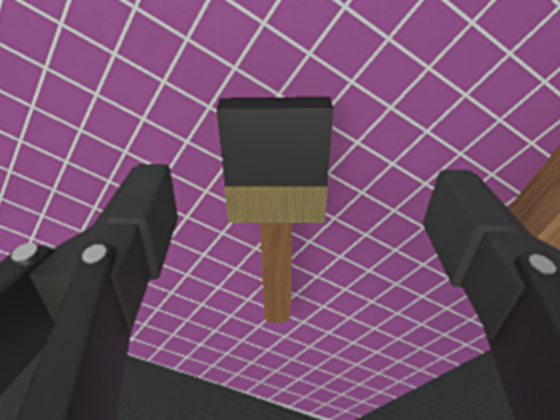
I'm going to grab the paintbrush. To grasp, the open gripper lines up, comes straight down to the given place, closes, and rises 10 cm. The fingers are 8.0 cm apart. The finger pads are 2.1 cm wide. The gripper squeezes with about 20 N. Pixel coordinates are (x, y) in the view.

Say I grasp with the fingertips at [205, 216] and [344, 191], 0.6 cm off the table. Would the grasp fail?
No
